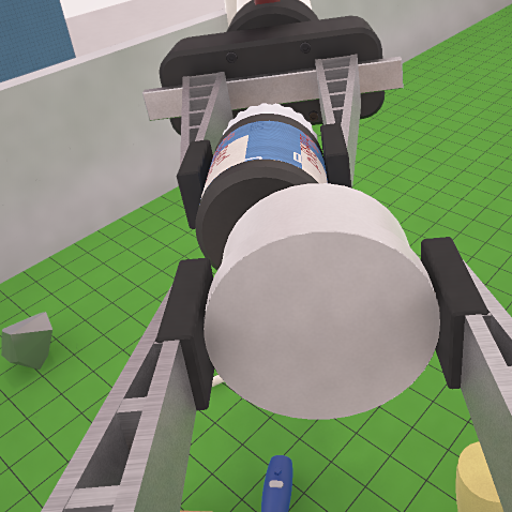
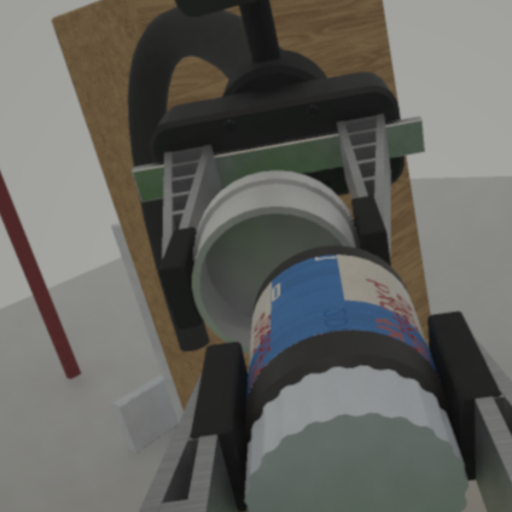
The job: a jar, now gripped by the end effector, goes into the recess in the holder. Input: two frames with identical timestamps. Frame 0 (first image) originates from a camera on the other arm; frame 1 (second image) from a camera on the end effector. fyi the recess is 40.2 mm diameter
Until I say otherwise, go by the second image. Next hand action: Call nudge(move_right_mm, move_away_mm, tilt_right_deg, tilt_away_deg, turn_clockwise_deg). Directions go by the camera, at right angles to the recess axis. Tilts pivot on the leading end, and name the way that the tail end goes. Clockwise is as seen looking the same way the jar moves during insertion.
nudge(-12.8, 1.5, 0, 0, 0)

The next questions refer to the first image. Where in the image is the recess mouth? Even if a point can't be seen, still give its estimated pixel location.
(316, 268)

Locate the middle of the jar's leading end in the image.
(264, 234)

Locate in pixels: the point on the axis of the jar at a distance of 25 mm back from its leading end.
(267, 193)

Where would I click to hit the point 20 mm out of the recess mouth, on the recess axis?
(313, 227)

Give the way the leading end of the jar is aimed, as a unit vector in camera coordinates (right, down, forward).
[0.03, 0.48, -0.88]

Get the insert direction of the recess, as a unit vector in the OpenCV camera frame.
[0.03, 0.48, -0.88]

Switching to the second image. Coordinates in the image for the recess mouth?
(278, 287)

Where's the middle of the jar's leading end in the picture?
(332, 314)

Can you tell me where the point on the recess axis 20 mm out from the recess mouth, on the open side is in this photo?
(277, 326)

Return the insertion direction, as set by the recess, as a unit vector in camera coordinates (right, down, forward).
[-0.07, -0.50, 0.86]

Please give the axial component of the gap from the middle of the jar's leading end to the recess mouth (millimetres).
18.8

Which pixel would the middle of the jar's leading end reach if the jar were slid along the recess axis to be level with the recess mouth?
(327, 278)

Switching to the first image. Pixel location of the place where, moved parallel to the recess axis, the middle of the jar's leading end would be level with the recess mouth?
(262, 273)

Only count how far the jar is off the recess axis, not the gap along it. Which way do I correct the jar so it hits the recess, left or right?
right

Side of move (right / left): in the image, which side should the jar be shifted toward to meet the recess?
Right
